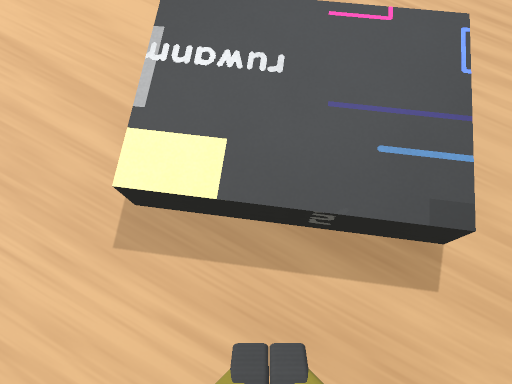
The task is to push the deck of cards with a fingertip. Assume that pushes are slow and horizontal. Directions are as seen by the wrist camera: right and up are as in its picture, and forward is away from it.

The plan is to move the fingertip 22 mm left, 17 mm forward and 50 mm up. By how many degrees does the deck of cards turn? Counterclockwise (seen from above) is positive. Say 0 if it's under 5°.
-22

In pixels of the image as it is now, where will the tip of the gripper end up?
[184, 151]

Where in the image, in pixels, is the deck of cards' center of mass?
[298, 111]

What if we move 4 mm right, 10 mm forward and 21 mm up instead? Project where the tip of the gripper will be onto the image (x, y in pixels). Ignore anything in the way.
[284, 262]

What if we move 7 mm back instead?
[270, 378]
